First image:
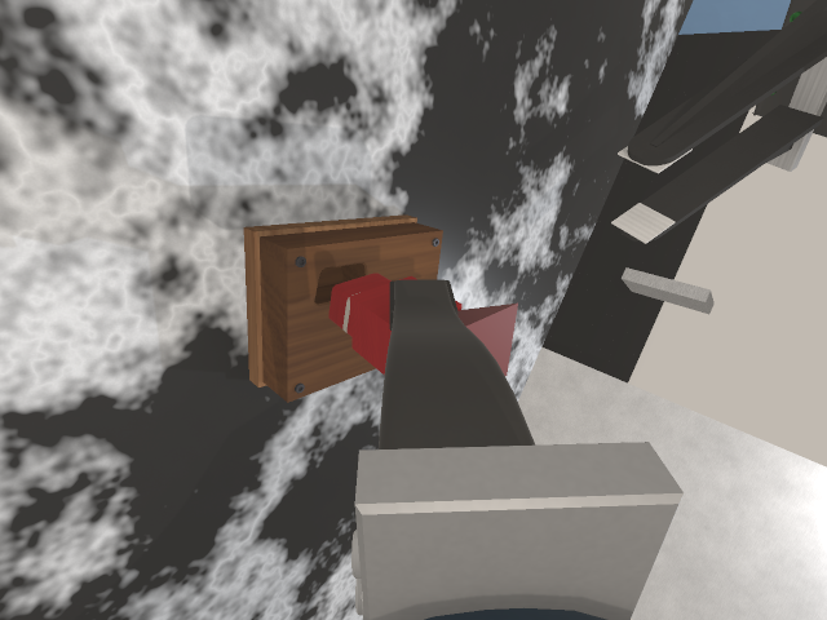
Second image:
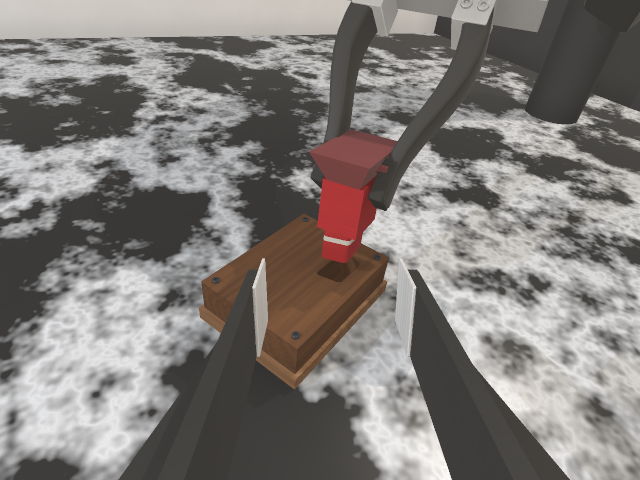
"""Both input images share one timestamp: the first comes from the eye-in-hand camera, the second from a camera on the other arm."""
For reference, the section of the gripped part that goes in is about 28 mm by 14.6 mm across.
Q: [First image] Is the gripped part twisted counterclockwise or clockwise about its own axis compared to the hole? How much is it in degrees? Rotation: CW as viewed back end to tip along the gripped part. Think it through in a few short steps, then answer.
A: Across its tip, its midline runs from (328, 303) to (382, 285)
Matched to the hole, that would run from (328, 298) to (381, 289)
So it's rolled about 9° counterclockwise
=> 9° counterclockwise
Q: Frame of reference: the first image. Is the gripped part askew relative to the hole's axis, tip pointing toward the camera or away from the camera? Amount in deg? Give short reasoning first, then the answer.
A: Tip at (356, 293)
20 mm back along its center line: (384, 313)
If it were straight, that would be at (389, 309)
The difference has a component of 2.0 px toward the camera
At about 1.73 px/mm, that's 2.0 / 1.73 = 1.2 mm
Its back end leans asin(1.2 / 20) = 3° that way, so its tip points away from the camera
=> 3° away
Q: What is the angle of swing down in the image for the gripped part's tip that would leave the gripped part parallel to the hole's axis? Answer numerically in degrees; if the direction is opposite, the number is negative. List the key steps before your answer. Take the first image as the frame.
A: Tip at (356, 293)
20 mm back along its center line: (384, 313)
If it were straight, that would be at (389, 309)
The difference has a component of 5.3 px down in the image
At about 2.6 px/mm, that's 5.3 / 2.6 = 2.0 mm
Its back end leans asin(2.0 / 20) = 6° that way, so its tip points up in the image
=> 6
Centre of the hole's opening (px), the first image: (343, 283)
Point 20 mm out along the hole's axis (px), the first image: (374, 297)
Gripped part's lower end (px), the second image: (342, 250)
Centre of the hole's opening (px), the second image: (340, 266)
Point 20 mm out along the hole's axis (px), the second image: (345, 239)
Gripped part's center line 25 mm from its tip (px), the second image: (348, 212)
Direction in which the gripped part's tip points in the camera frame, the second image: [-0.11, 0.85, 0.52]
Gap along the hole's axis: 10.3 mm
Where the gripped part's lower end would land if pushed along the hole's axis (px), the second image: (340, 264)
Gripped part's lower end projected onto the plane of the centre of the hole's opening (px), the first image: (340, 286)
